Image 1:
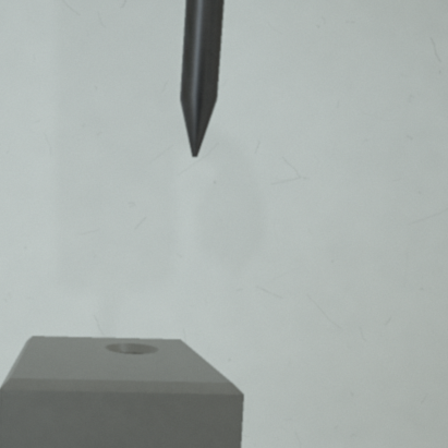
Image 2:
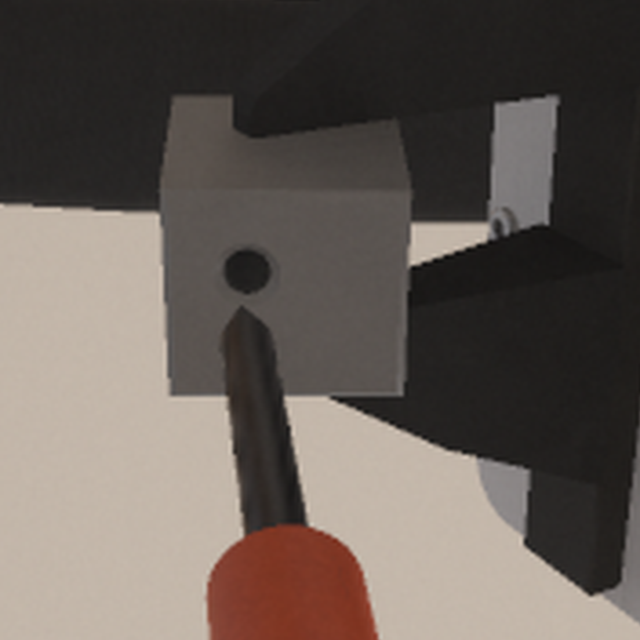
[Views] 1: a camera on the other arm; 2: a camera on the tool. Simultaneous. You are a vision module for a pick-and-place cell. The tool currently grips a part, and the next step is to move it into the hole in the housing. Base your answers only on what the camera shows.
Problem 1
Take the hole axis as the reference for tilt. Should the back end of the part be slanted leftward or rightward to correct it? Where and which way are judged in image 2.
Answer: It should be slanted leftward.

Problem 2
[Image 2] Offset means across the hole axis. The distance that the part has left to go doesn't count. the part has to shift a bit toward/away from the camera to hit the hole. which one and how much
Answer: away, 6.3 mm

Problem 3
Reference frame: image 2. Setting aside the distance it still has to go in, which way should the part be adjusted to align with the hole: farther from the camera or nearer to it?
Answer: Farther

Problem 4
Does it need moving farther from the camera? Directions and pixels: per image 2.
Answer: Yes.
